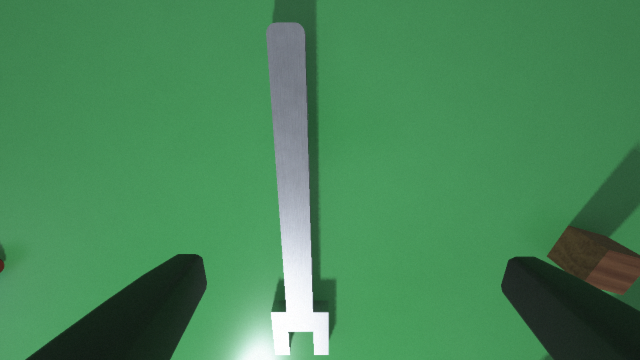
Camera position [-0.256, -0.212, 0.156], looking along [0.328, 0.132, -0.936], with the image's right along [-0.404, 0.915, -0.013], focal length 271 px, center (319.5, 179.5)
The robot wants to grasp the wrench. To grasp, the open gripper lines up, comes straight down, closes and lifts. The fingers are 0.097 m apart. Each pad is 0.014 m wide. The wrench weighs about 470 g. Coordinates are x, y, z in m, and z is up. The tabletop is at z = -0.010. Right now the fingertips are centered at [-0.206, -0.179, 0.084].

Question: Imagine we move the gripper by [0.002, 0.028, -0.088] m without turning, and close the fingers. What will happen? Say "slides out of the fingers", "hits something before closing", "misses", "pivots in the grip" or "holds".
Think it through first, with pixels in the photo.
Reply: Open fingertips: [302, 197] and [452, 198]
Their height above the table: 0.005 m
Way in: a finger hits the wrench at [301, 194].
Answer: hits something before closing

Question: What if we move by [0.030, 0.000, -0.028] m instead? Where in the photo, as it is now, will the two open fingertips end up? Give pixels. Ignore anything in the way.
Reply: [213, 277] and [424, 279]

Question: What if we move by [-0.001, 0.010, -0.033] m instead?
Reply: [259, 227] and [477, 228]

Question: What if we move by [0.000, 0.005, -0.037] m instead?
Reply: [248, 220] and [462, 221]

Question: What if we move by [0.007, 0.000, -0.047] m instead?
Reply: [239, 218] and [435, 219]

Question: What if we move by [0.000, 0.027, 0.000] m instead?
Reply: [281, 297] and [570, 300]

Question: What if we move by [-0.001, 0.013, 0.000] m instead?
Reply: [242, 282] and [537, 284]
